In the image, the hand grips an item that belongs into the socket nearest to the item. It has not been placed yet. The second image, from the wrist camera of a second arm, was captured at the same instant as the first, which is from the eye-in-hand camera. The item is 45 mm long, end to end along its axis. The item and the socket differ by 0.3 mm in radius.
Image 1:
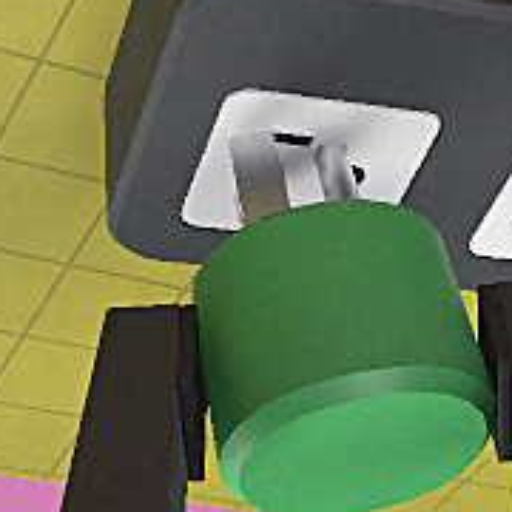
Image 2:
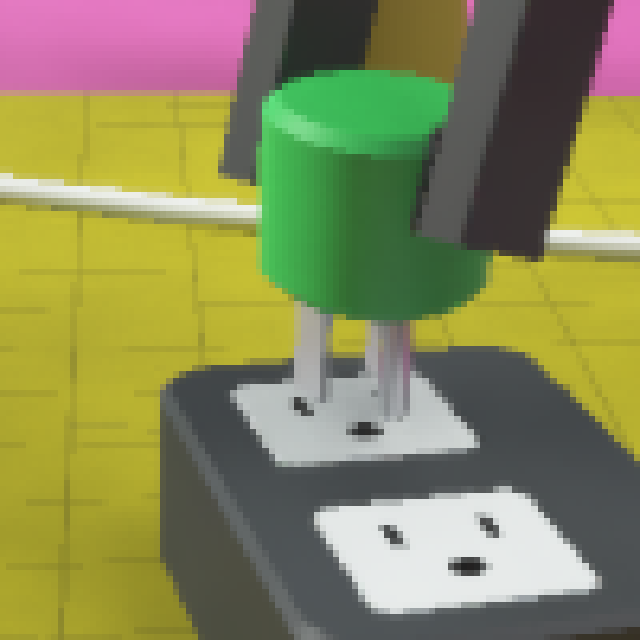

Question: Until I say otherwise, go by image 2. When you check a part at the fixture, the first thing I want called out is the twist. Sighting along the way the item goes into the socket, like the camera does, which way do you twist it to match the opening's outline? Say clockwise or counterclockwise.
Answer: clockwise
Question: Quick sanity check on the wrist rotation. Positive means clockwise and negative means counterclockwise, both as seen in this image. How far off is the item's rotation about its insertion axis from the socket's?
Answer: -20.5°
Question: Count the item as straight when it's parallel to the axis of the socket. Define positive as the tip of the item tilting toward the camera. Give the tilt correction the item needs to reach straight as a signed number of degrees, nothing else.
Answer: 4.1
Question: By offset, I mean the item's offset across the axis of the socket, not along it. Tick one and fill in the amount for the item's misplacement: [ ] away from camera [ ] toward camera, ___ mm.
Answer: Away from camera, 5 mm
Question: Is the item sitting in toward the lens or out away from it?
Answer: out
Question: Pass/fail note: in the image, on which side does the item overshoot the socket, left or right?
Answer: Right
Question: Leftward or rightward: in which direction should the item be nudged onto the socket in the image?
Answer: Leftward
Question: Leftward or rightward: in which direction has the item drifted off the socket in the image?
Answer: Rightward
